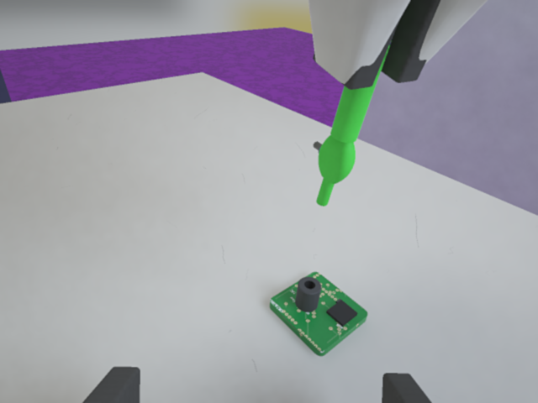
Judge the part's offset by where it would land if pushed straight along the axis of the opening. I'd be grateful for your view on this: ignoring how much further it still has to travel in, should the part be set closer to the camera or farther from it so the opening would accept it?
farther
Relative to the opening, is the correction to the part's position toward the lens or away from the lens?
Away from the lens
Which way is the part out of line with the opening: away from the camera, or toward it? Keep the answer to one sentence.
It is out of line toward the camera.
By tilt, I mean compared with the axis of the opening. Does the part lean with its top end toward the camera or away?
toward
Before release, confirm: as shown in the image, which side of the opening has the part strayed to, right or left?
Left
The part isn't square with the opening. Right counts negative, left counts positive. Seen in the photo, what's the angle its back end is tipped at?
-6°
